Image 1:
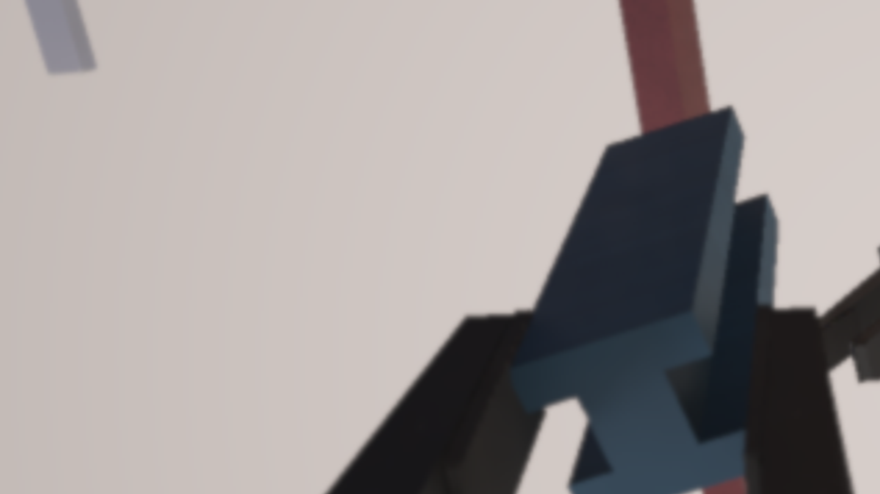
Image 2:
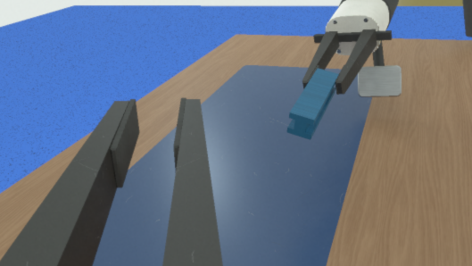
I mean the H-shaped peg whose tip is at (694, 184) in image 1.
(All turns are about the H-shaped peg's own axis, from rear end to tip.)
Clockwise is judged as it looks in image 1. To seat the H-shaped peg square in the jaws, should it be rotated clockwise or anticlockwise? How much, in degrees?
18 degrees clockwise
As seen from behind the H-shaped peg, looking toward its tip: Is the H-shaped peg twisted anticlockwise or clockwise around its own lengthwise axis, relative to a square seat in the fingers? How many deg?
18 degrees anticlockwise
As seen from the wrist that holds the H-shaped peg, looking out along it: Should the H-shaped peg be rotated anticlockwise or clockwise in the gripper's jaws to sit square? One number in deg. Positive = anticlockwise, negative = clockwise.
-18
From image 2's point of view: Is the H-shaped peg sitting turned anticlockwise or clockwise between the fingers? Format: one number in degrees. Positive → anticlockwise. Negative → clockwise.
-18
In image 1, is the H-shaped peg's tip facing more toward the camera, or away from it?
away
